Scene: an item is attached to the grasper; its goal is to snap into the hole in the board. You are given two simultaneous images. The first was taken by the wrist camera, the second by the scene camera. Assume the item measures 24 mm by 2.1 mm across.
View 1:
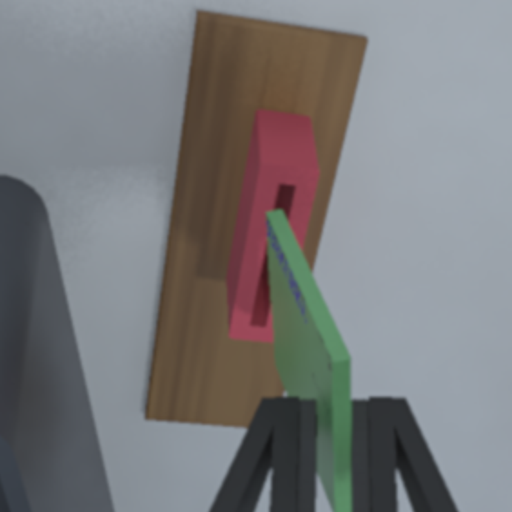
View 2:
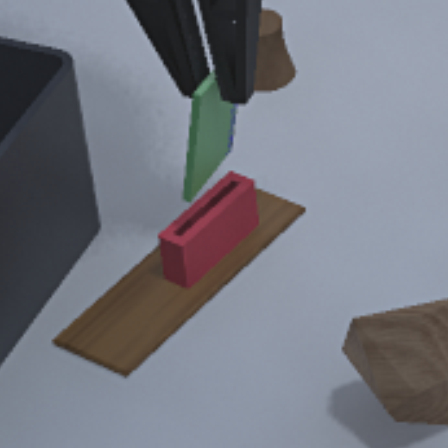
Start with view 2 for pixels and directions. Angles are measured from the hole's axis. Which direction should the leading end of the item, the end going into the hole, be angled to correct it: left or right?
right
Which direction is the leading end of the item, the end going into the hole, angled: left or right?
left
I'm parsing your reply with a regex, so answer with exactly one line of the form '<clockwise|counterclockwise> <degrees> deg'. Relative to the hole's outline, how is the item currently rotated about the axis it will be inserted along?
counterclockwise 12.0 deg
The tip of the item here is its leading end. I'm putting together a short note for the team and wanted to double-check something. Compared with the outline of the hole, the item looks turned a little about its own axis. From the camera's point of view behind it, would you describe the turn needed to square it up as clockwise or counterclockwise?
Clockwise
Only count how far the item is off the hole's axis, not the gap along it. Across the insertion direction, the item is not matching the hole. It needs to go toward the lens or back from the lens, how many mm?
Toward the lens, 1.2 mm.
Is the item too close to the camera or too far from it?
Too far
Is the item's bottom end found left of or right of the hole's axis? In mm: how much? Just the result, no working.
1.1 mm right
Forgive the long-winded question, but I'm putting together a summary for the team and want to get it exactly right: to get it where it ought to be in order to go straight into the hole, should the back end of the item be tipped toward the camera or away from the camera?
Away
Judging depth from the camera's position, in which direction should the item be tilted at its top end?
Away from the camera's position
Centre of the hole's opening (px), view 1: (271, 259)
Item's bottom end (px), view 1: (277, 289)
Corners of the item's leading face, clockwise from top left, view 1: (265, 211), (281, 208), (289, 360), (274, 362)
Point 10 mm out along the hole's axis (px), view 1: (275, 304)
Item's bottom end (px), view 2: (207, 175)
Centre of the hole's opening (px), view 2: (206, 207)
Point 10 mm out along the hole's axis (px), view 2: (202, 175)
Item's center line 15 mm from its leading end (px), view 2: (212, 126)
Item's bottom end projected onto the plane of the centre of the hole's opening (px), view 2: (211, 204)
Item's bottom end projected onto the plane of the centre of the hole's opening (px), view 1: (273, 249)
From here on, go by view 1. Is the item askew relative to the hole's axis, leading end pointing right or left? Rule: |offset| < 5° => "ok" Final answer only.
Left
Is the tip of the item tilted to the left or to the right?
The tip is tilted to the left.
